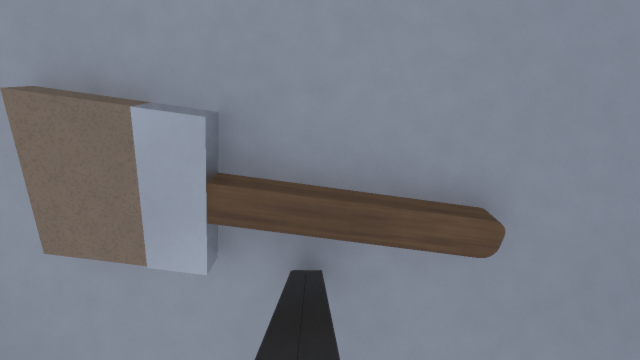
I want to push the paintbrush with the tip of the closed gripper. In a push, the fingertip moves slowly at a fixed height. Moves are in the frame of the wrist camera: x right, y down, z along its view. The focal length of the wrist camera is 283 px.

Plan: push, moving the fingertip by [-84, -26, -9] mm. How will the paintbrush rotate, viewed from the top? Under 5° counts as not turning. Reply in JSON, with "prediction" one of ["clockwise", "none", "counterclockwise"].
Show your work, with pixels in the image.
The push goes from [307, 278] to [116, 225].
In the image, it goes mostly left.
The center of mass is at [206, 196].
The push's line passes below the center of mass.
Pushing left, below the center of mass, turns it clockwise.
Answer: {"prediction": "clockwise"}
